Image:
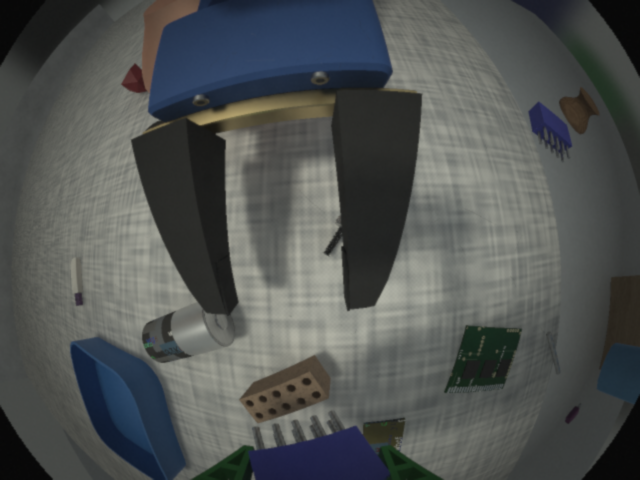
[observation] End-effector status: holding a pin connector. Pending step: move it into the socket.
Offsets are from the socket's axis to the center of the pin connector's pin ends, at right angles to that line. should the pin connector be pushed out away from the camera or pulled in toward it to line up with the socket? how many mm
pulled in toward the camera, 3.4 mm
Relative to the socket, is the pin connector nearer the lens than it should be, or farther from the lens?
Farther
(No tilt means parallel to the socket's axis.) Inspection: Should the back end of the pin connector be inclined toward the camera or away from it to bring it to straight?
The back end should be inclined 12° toward the camera.
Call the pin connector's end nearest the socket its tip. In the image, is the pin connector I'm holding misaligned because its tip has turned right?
No
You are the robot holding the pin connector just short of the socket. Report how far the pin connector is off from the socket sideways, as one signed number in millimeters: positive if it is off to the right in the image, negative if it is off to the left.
+9.4 mm
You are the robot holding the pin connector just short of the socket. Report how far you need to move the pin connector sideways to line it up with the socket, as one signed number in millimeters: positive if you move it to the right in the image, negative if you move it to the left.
-9.4 mm
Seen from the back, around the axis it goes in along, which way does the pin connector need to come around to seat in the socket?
Counterclockwise
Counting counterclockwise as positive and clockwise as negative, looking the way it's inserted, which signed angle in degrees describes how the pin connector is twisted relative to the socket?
-32°
